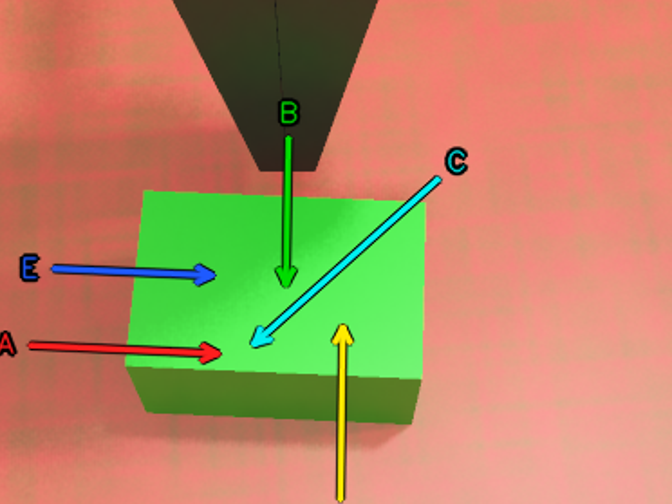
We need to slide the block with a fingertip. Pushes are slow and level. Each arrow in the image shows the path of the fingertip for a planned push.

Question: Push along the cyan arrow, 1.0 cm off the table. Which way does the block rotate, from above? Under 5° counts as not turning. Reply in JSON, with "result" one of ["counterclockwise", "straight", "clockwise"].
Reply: {"result": "clockwise"}
